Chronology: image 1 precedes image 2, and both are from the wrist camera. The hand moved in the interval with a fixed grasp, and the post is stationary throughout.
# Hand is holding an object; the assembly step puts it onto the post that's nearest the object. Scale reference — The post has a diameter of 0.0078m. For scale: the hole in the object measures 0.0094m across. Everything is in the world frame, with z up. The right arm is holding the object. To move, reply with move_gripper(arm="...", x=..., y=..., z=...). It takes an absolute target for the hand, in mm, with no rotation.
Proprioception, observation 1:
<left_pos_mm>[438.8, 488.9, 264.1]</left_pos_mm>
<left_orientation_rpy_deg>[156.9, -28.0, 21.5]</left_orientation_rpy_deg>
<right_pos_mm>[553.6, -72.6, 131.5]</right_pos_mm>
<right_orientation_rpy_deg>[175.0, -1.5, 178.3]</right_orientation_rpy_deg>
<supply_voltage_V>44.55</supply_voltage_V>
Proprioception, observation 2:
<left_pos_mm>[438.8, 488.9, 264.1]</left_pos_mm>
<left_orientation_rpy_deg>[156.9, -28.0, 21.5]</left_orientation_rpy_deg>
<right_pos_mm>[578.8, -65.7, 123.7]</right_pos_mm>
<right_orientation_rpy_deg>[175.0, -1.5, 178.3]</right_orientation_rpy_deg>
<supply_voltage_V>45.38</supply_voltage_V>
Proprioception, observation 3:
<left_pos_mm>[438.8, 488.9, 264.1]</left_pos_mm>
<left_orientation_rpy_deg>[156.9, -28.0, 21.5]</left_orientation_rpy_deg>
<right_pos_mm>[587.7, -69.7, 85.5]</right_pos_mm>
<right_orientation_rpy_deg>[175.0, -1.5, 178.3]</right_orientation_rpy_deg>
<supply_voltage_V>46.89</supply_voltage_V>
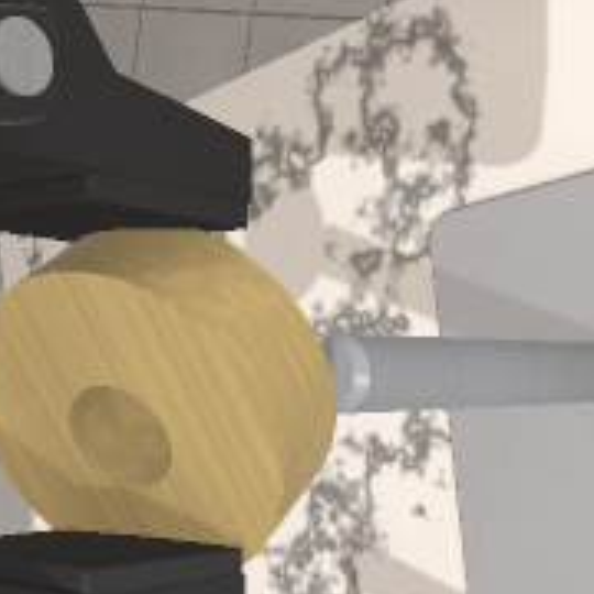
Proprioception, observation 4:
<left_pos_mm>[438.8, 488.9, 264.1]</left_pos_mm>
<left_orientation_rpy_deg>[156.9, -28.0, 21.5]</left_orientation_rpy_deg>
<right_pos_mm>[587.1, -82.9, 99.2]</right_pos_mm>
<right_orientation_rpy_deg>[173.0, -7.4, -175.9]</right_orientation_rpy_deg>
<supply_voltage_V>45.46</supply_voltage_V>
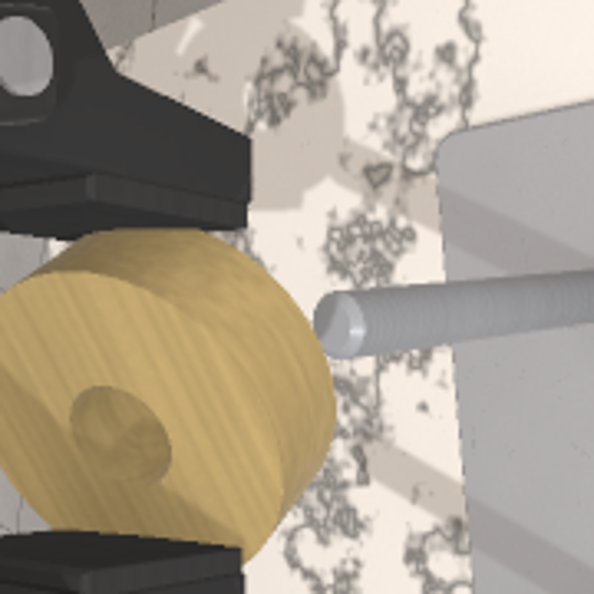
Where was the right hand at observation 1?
[553.6, -72.6, 131.5]
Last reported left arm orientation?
[156.9, -28.0, 21.5]
